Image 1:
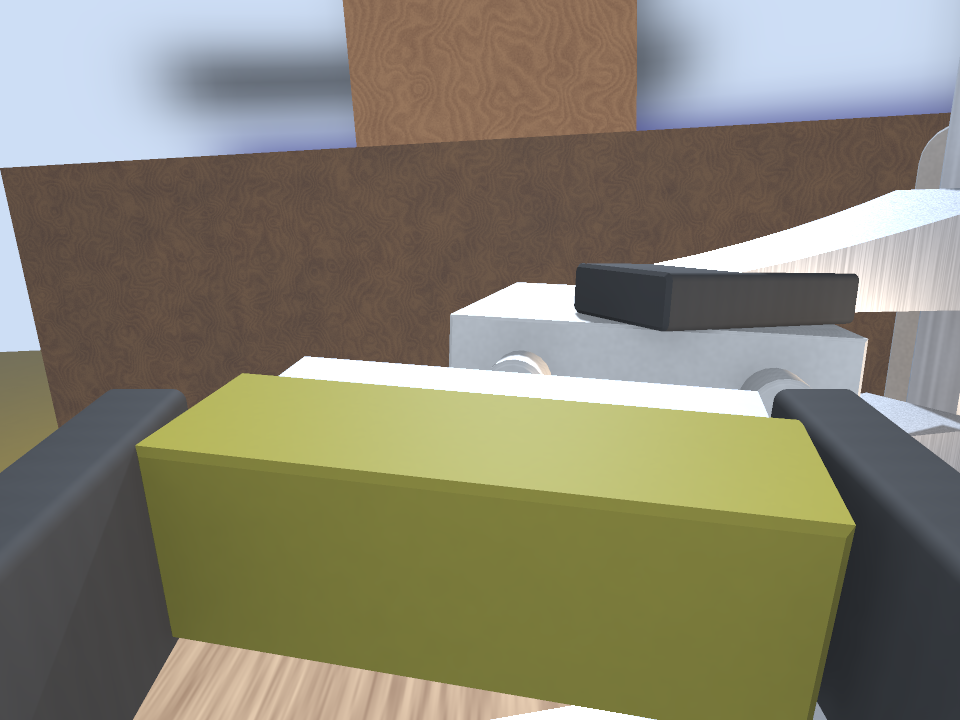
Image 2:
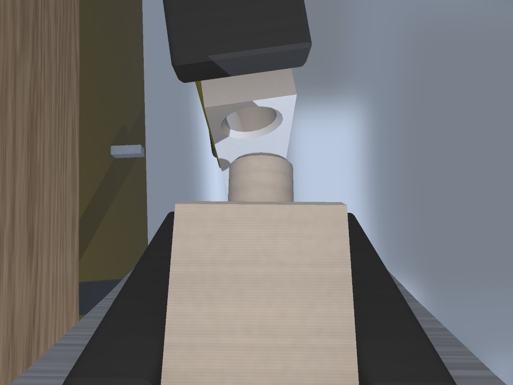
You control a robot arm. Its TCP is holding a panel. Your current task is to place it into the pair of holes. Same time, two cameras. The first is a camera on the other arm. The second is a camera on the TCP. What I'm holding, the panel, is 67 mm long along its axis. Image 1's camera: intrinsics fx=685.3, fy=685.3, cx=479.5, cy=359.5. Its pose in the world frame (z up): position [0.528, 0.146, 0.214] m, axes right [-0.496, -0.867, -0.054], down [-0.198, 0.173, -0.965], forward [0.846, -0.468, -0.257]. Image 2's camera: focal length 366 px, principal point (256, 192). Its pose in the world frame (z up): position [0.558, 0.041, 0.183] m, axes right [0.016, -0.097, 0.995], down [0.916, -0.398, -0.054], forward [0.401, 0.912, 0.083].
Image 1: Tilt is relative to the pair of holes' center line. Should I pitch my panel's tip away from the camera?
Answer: Yes.

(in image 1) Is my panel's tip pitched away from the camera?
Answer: No.

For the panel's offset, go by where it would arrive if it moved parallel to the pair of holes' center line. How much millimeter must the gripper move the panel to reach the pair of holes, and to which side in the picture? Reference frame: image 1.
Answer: 12.7 mm to the left

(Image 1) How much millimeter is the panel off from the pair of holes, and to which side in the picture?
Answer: 12.7 mm to the right
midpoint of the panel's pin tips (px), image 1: (644, 403)
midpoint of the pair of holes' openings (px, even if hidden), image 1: (515, 437)
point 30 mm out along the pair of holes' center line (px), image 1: (550, 342)
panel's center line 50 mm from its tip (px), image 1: (635, 337)
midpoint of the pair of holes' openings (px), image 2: (253, 159)
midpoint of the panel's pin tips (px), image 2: (260, 198)
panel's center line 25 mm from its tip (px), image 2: (259, 368)
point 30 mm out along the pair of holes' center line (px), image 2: (279, 312)
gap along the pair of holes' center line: 12.3 mm
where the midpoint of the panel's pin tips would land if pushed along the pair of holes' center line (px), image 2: (249, 130)
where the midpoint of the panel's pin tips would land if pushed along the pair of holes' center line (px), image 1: (645, 454)
